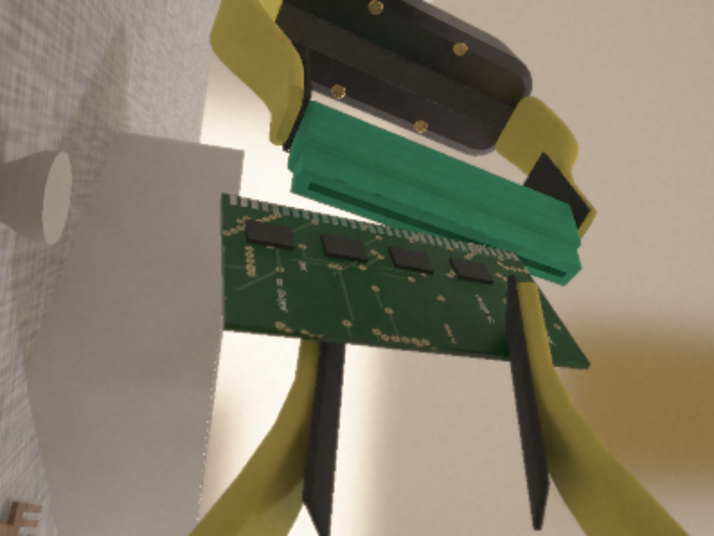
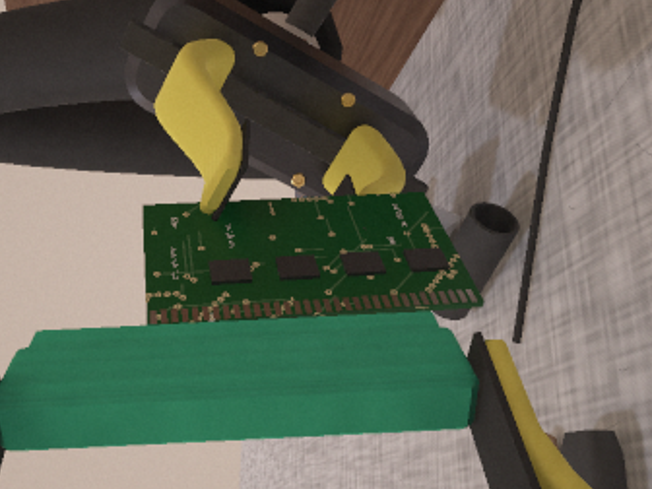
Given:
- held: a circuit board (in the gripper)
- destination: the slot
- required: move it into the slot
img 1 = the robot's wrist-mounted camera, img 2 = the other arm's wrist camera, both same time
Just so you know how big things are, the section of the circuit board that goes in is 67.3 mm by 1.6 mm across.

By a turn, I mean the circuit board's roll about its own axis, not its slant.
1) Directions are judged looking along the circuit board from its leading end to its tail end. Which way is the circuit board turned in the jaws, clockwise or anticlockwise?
anticlockwise

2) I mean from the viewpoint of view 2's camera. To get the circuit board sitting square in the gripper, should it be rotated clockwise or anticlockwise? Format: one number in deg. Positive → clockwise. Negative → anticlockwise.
26
